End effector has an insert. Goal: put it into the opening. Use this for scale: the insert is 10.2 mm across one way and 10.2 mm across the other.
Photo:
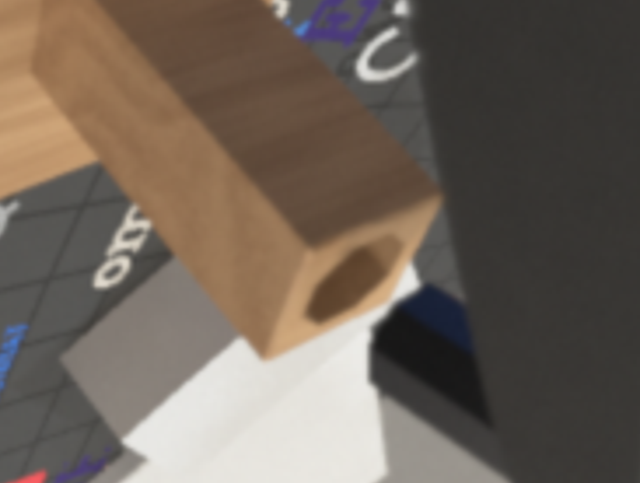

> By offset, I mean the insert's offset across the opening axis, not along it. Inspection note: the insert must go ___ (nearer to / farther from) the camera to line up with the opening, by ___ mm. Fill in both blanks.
Farther from, 1.4 mm
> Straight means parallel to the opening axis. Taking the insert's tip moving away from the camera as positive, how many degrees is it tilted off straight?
17°
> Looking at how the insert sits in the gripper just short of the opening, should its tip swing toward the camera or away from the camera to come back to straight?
Its tip should swing 17° toward the camera.
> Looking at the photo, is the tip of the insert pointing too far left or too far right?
It's pointing too far left.
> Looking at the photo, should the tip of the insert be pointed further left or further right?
It should be pointed further right.
